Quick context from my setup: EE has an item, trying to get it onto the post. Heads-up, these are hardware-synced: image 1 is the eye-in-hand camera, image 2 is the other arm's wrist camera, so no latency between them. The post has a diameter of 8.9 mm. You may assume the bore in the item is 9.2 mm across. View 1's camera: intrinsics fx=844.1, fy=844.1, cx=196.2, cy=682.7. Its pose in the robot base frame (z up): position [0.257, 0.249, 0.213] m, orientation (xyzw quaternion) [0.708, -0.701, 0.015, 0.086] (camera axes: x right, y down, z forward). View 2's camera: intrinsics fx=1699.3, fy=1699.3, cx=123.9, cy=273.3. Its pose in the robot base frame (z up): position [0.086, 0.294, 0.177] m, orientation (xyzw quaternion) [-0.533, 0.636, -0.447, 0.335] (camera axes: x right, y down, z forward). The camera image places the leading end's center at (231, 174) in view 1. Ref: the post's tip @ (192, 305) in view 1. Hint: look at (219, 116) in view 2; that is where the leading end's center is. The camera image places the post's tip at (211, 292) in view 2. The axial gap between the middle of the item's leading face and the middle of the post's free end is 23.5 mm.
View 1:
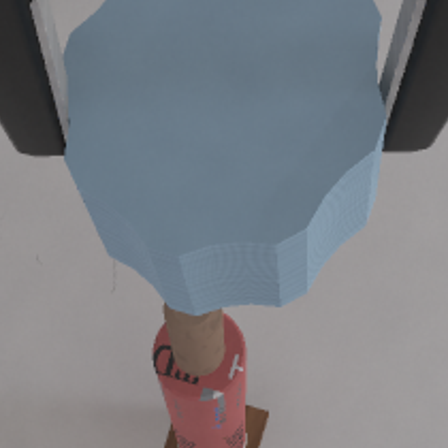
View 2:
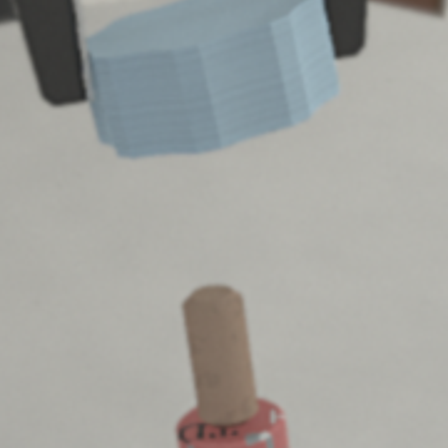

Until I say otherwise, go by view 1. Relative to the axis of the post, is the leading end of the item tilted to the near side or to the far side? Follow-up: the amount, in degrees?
near side, 3 deg
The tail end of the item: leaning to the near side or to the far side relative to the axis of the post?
far side
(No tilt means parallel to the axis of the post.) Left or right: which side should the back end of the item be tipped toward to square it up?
Right
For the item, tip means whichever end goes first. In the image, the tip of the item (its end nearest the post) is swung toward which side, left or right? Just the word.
right
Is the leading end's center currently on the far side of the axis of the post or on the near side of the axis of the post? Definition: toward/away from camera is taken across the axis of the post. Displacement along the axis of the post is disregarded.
far side
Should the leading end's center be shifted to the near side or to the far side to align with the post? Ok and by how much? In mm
near side, 5.3 mm
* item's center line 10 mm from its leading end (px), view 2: (203, 48)
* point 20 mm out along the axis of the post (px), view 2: (191, 159)
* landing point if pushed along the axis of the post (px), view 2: (240, 269)
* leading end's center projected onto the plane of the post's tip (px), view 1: (233, 263)
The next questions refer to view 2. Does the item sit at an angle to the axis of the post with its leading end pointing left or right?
right
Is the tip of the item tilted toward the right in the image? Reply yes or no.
yes
